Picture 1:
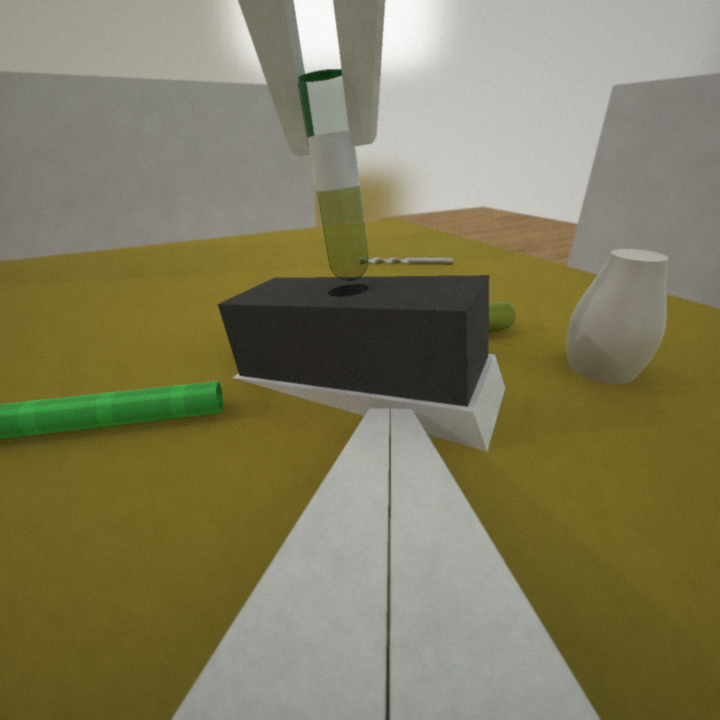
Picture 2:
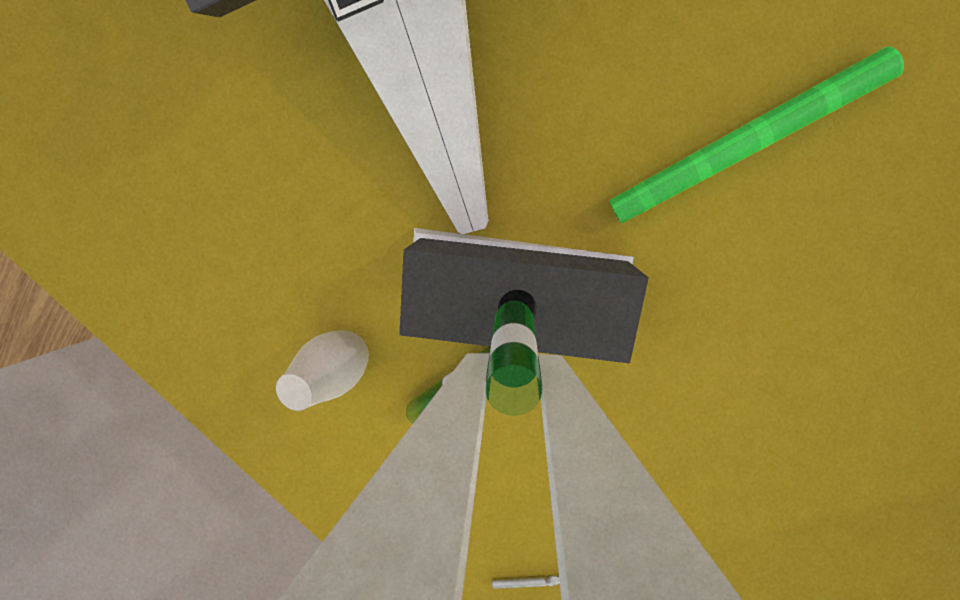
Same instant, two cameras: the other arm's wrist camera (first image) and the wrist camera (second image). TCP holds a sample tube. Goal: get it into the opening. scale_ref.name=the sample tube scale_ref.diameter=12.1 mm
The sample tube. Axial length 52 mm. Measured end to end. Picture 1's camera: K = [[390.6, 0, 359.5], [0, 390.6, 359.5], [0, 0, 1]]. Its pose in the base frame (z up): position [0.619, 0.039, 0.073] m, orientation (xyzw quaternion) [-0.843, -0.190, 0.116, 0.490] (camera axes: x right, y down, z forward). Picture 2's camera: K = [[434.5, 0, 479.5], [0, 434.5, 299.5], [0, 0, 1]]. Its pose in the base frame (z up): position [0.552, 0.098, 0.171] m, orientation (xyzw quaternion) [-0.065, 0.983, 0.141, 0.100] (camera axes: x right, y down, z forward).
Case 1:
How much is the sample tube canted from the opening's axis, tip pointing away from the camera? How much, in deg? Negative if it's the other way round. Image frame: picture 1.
0

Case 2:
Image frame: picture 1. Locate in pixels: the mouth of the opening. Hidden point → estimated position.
(348, 290)

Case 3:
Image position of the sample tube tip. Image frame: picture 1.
(351, 279)

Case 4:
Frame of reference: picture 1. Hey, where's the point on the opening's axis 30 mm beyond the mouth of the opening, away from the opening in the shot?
(332, 184)

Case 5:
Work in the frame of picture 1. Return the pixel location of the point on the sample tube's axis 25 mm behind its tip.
(338, 192)

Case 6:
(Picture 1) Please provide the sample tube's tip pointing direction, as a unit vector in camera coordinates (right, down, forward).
[0.13, 0.89, 0.43]

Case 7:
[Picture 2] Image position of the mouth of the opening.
(517, 308)

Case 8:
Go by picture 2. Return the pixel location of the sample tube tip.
(514, 314)

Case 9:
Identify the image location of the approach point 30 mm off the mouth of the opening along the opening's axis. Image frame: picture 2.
(517, 341)

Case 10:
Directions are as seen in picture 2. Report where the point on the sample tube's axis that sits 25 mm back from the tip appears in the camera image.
(513, 343)

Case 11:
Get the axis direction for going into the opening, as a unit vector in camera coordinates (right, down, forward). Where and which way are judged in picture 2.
[0.08, -0.28, 0.96]

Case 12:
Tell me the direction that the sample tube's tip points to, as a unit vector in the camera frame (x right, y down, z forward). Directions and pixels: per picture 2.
[0.08, -0.28, 0.96]

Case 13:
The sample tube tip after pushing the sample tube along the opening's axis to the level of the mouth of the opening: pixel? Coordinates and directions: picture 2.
(514, 311)

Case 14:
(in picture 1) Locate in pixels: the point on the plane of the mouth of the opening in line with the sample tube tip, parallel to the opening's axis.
(352, 288)

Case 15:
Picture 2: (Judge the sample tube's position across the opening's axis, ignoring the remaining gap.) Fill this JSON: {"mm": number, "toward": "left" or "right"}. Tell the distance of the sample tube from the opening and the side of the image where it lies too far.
{"mm": 1.1, "toward": "left"}

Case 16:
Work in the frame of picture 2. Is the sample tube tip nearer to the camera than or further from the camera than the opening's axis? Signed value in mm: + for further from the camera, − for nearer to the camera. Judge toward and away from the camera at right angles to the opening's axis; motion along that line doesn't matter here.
1.3

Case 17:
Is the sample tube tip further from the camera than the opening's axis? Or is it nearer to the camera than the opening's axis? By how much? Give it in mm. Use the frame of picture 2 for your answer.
1.3 mm further
